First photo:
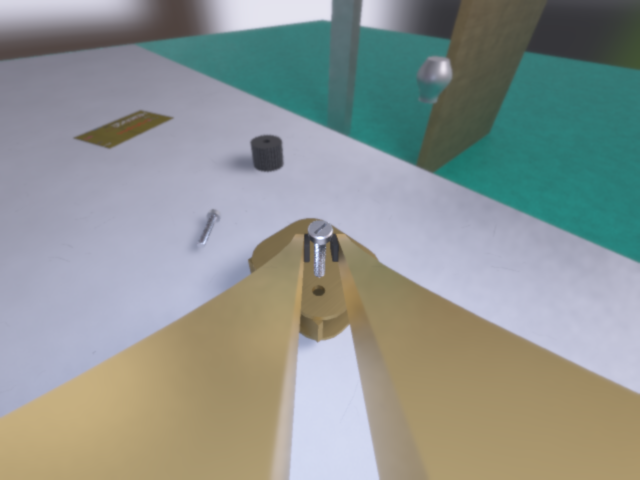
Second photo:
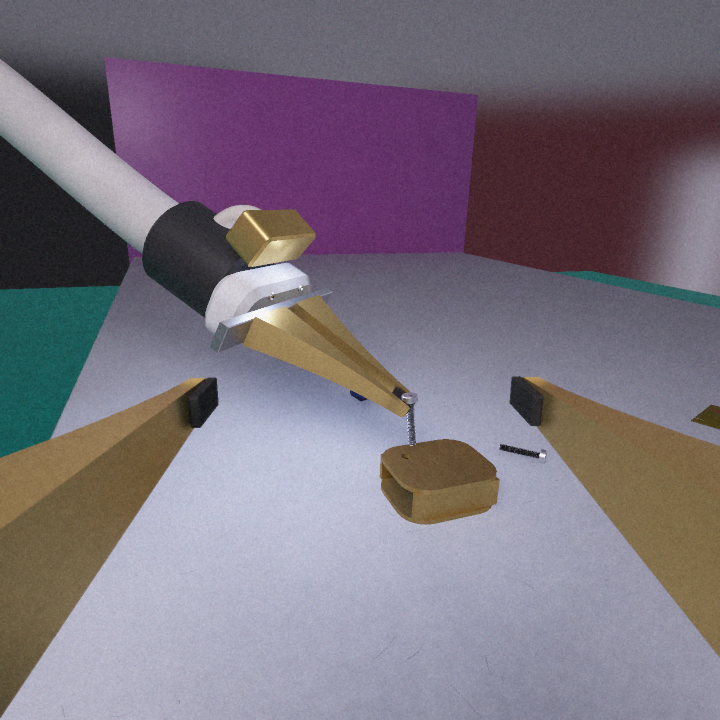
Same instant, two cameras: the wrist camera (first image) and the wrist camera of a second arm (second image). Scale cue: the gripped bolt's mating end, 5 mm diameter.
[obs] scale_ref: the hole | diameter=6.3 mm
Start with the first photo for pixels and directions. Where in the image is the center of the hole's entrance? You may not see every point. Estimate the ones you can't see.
(318, 290)
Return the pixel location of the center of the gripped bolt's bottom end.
(319, 273)
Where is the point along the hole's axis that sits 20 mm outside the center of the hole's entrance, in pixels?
(319, 262)
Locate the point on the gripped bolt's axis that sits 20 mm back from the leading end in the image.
(319, 246)
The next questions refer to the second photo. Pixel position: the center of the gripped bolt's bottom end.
(411, 444)
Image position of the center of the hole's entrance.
(406, 456)
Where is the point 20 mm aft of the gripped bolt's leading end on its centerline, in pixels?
(410, 413)
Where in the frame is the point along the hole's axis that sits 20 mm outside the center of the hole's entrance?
(407, 426)
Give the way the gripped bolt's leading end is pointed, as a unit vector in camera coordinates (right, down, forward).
[0.08, 0.96, 0.28]
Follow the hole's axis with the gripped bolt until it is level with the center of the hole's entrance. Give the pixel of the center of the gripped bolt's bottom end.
(411, 457)
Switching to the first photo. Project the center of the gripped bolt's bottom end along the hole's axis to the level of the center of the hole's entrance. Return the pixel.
(318, 285)
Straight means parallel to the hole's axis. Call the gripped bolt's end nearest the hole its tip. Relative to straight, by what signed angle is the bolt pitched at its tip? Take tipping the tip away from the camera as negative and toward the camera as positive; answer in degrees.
-7°
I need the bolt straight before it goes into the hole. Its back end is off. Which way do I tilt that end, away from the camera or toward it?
Away from the camera.
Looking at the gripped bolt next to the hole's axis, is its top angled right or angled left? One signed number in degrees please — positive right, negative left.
0
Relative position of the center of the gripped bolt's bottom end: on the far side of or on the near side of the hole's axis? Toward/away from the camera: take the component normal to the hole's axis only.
far side
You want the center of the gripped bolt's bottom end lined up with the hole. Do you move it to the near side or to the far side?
near side
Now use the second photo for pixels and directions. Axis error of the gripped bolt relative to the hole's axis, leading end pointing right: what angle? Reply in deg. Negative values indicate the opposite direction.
+6
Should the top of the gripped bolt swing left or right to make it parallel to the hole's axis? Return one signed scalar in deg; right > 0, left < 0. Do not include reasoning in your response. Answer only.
+6
